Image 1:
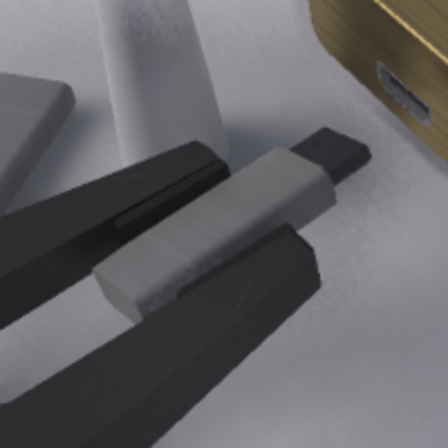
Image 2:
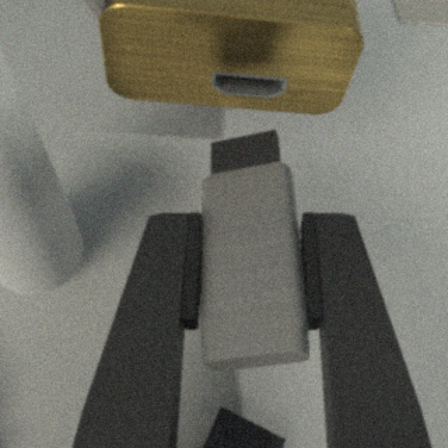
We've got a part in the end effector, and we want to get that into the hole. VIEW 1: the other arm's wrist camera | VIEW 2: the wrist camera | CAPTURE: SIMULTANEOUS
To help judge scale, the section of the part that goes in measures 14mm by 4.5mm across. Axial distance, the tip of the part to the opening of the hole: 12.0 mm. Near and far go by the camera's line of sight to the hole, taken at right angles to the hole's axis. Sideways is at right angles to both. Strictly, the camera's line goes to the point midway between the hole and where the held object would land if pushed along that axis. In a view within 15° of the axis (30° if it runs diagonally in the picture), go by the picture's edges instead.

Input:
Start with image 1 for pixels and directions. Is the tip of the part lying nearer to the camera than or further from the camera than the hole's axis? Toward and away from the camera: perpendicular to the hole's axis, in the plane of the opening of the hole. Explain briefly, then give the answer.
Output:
Image 1: leading end at [350, 145], hole at [404, 96]
Image 2: leading end at [245, 141], hole at [248, 85]
Let g be the gap along the axis, d the offset away from image 1's camera, and s the offset downward in image 1
s ≈ 2.5 mm
In image 1 it looks 12.4 mm out along the axis: 0.92 g + 0.39 d = 12.4
In image 2 it looks -0.6 mm across the axis (right is positive): -0.71 d + 0.71 s = -0.6
Solving: g = 12.1 mm, d = 3.3 mm
So: further

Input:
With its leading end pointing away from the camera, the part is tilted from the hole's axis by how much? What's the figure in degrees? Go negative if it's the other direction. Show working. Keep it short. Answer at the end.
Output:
If it were straight, the part would be seen about 70° from end-on
It's seen about 69° from end-on
Its rear end leans 70 - 69 = 1° nearer to the camera, so its leading end points further from the camera
So: 1

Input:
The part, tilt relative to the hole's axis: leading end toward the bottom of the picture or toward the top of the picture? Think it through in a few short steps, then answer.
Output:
Leading end at [350, 145]
30 mm back along its center line: [201, 245]
If it were straight, that would be at [196, 238]
The difference has a component of 8.2 px toward the bottom of the picture
At about 6.14 px/mm, that's 8.2 / 6.14 = 1.3 mm
Its rear end leans asin(1.3 / 30) = 2° that way, so its leading end points toward the top of the picture
So: up

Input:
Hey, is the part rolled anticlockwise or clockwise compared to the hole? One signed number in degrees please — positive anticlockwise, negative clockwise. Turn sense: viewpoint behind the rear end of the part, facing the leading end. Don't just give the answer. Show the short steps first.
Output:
Across its leading end, its midline runs from [346, 134] to [354, 155]
Matched to the hole, that would run from [349, 136] to [351, 153]
So it's rolled about 23° anticlockwise
So: 23

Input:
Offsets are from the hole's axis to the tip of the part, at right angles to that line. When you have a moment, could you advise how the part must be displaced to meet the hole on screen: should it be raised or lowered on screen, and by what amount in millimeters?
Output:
Raised, 2.5 mm

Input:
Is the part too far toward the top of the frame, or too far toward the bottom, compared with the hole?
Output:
Too far toward the bottom
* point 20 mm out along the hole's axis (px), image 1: [309, 152]
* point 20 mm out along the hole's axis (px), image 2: [248, 161]
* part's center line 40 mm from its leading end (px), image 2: [255, 333]
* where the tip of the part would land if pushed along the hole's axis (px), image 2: [246, 98]
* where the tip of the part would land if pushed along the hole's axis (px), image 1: [405, 111]

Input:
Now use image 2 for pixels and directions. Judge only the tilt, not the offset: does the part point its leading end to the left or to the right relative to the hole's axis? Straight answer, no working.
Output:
left

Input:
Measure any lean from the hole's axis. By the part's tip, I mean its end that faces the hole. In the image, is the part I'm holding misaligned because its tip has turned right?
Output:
No
